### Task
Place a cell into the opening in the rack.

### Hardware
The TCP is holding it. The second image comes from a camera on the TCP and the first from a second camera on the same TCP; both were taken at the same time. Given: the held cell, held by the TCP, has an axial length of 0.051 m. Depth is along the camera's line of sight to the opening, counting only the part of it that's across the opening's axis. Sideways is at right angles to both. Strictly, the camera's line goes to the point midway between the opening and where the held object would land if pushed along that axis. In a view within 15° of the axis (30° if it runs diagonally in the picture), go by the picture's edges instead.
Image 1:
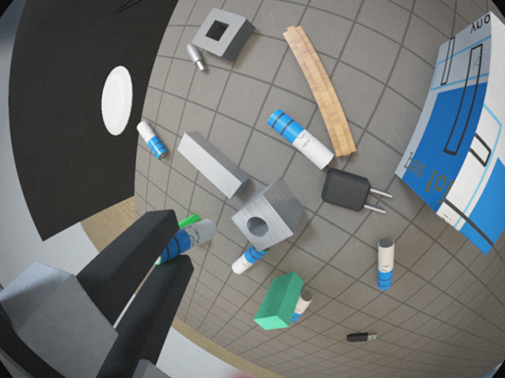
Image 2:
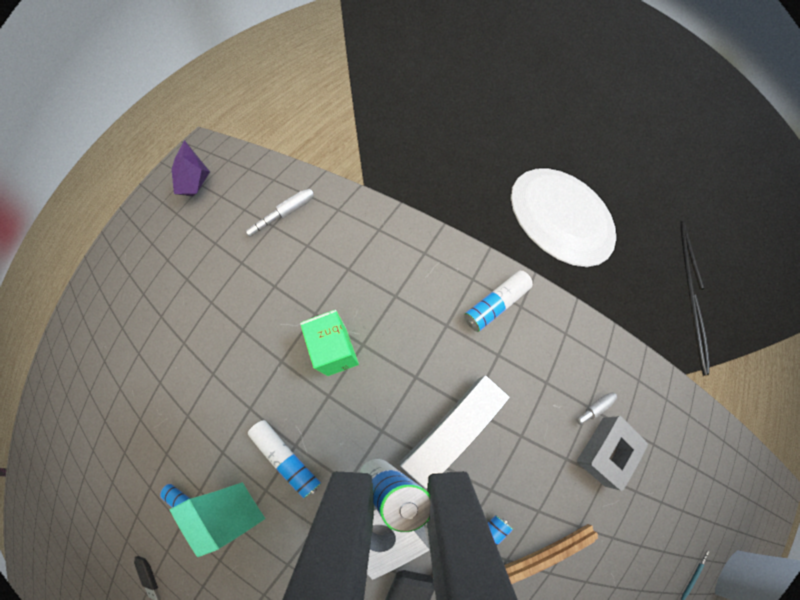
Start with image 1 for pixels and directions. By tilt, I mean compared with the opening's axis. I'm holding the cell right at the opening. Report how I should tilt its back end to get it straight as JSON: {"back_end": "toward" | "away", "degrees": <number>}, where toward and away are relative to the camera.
{"back_end": "away", "degrees": 9}
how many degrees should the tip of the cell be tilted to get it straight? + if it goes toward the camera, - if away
+9°
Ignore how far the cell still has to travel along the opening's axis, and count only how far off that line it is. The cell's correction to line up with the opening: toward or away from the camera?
Toward
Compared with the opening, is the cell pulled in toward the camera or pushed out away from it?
Pushed out
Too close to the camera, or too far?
Too far.
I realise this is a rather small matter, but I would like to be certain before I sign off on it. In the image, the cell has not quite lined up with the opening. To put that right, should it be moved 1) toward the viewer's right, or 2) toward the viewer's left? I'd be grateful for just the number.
1
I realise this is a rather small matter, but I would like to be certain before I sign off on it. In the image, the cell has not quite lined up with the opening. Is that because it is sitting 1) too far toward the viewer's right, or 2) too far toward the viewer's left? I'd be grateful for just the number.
2
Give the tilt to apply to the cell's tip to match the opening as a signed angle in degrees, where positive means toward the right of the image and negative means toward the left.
-10°
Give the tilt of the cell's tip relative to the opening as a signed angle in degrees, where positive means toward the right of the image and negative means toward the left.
+10°
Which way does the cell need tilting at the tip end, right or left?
Left
